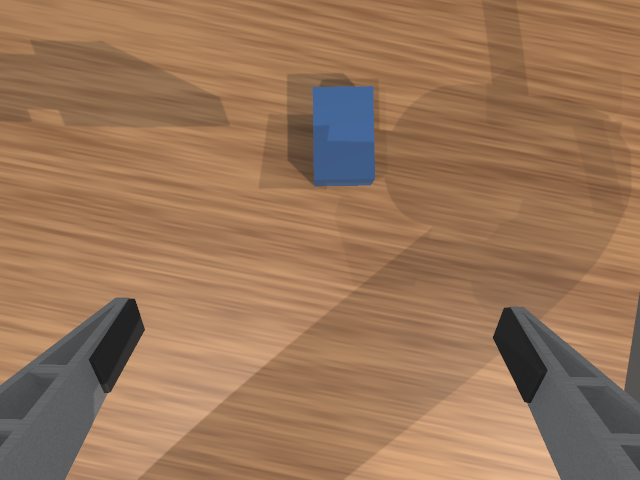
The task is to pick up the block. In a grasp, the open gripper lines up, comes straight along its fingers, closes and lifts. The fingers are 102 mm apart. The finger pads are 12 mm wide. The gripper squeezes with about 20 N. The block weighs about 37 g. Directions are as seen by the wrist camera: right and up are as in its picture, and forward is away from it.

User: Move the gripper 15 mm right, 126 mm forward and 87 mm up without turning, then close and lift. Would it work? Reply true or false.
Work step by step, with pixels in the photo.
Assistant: Open fingertips: (260, 133) and (425, 137)
Their height above the table: 10 mm
Way in: clear.
The fingers overlap it by 17 mm from their tips.
Width at the pads: 36 mm
Once gripped, the pads press on it head-on.
Weight: about 37 g
Center of mass: (342, 138)
The pads can hold that.
Answer: true
